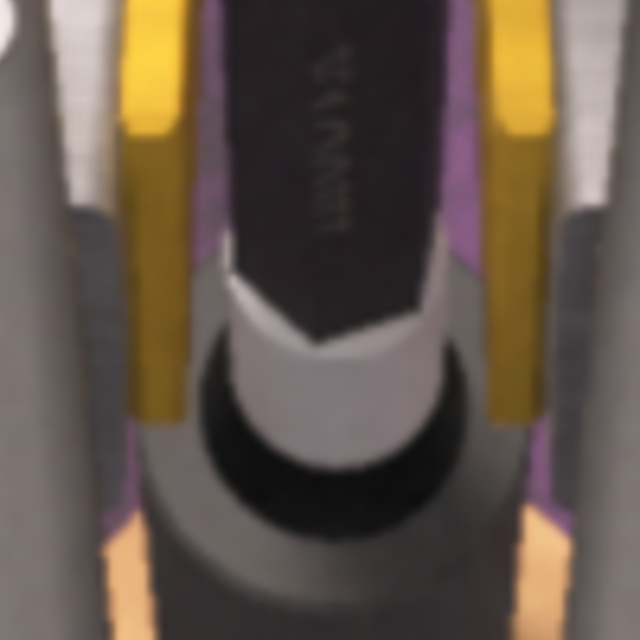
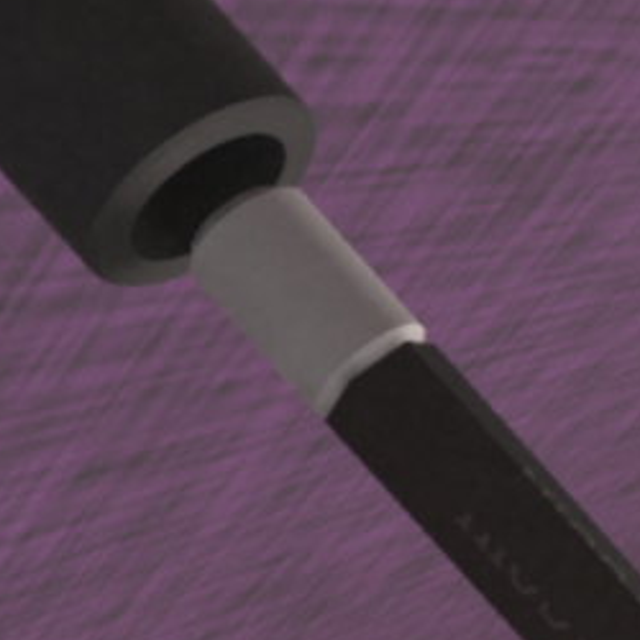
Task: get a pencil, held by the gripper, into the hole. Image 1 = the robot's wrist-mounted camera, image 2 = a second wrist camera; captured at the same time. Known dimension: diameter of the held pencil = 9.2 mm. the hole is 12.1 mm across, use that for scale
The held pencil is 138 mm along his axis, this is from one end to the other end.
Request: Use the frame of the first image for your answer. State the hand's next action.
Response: It's lined up and straight, so push it straight in.
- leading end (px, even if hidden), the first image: [337, 368]
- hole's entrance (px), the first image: [333, 403]
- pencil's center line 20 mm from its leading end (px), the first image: [337, 177]
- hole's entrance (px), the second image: [210, 198]
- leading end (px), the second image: [238, 224]
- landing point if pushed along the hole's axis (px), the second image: [216, 199]
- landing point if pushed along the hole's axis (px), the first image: [337, 387]
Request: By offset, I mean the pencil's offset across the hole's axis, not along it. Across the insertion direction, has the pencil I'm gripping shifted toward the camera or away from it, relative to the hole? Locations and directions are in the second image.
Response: It has shifted away from the camera.
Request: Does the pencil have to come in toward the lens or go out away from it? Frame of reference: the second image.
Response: in
